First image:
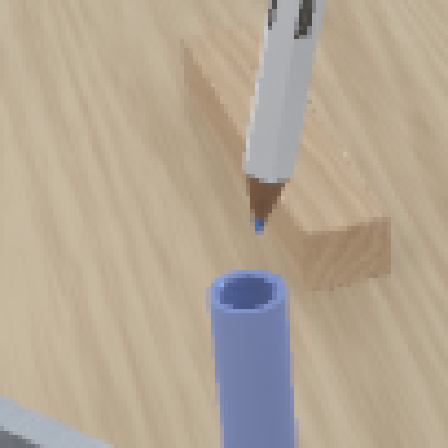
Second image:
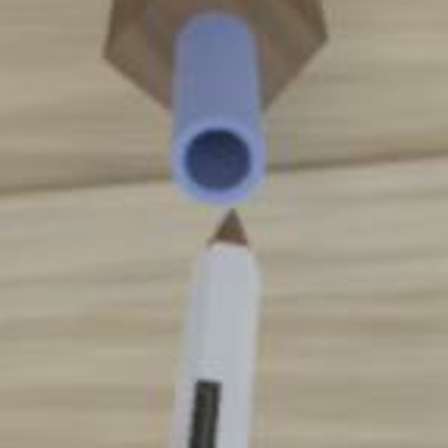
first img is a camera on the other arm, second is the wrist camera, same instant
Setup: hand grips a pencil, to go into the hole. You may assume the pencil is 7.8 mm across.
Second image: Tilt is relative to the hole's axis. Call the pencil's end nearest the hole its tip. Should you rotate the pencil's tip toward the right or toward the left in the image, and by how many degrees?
Toward the left, 4°

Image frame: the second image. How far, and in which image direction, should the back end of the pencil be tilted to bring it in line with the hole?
4° to the right

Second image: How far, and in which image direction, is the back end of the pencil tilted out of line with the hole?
4° to the left

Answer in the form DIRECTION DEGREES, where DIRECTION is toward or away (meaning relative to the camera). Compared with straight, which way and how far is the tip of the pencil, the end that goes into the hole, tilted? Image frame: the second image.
toward 11

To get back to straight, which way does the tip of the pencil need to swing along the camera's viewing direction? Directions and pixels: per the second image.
Away from the camera

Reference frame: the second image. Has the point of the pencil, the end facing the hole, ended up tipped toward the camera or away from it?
Toward the camera

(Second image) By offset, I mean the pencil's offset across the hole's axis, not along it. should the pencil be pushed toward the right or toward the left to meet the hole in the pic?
toward the left

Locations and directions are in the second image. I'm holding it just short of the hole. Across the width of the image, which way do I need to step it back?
To the left.

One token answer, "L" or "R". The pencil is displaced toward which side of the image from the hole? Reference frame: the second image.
R

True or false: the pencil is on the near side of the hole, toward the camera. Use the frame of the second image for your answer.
False

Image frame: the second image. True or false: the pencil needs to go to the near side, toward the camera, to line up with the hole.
True
